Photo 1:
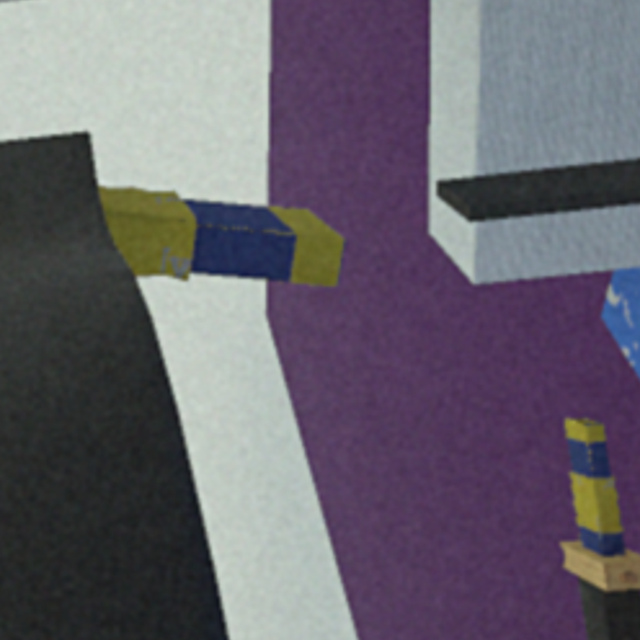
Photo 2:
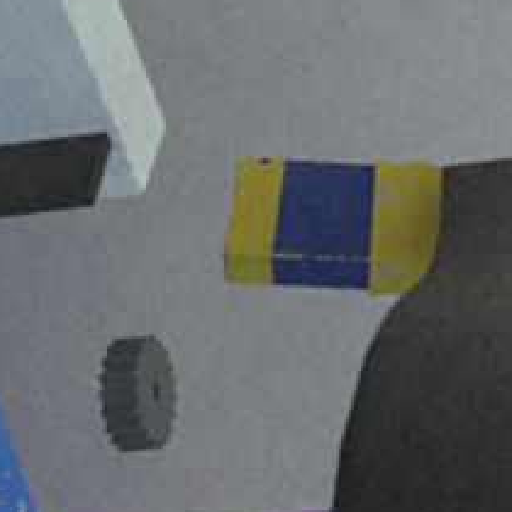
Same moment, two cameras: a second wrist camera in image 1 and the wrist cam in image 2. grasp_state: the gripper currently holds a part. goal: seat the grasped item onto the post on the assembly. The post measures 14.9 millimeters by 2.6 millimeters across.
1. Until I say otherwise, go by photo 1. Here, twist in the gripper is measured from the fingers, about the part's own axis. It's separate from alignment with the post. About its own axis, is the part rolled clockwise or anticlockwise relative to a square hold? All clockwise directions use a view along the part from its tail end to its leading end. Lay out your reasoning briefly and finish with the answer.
Across its leading end, its midline runs from [319, 269] to [326, 223]
Square in the fingers, that would run from [317, 266] to [328, 226]
So it's rolled about 19° anticlockwise
So: Anticlockwise
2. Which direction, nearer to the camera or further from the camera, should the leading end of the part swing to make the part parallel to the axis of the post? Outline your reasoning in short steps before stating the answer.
If it were straight, the part would be seen about 78° from end-on
It's seen about 73° from end-on
Its tail end leans 78 - 73 = 5° nearer to the camera, so its leading end points further from the camera
So: Nearer
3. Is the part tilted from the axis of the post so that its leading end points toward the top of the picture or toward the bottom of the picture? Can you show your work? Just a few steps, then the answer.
Leading end at [323, 246]
20 mm back along its center line: [183, 233]
If it were straight, that would be at [182, 261]
The difference has a component of 27.2 px toward the top of the picture
At about 6.98 px/mm, that's 27.2 / 6.98 = 3.9 mm
Its tail end leans asin(3.9 / 20) = 11° that way, so its leading end points toward the bottom of the picture
So: Down
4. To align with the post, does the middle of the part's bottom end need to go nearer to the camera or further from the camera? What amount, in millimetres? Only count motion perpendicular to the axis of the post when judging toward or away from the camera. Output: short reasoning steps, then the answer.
Photo 1: leading end at [323, 246], post at [451, 200]
Photo 2: leading end at [233, 218], post at [101, 167]
Let g be the gap along the axis, d the offset away from photo 1's camera, and s the offset downward in photo 1
s ≈ 4.7 mm
In photo 1 it looks 17.7 mm out along the axis: 0.95 g + 0.3 d = 17.7
In photo 2 it looks 9.8 mm across the axis (down is positive): -0.85 d - 0.52 s = 9.8
Solving: g = 23.2 mm, d = -14.4 mm
So: Further, 14.4 mm
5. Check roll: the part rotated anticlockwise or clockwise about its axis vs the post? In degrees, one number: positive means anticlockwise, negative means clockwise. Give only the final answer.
4
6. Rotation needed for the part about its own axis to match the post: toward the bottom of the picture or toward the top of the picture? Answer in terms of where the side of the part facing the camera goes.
Down
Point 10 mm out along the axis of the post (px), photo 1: [386, 207]
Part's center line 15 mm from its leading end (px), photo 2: [335, 224]
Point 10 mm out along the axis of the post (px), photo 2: [162, 160]
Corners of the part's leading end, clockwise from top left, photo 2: [240, 155], [243, 186], [226, 284], [222, 254]
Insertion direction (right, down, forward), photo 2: [-0.99, 0.12, 0.06]
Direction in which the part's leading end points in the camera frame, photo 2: [-1.00, -0.05, -0.07]
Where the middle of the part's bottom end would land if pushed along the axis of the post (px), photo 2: [81, 237]
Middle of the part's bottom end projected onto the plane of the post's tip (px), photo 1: [489, 228]
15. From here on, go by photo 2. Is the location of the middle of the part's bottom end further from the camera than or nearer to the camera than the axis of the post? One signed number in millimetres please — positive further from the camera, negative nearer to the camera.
-11.2
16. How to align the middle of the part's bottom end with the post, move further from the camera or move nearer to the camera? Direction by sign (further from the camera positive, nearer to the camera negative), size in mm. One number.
11.2
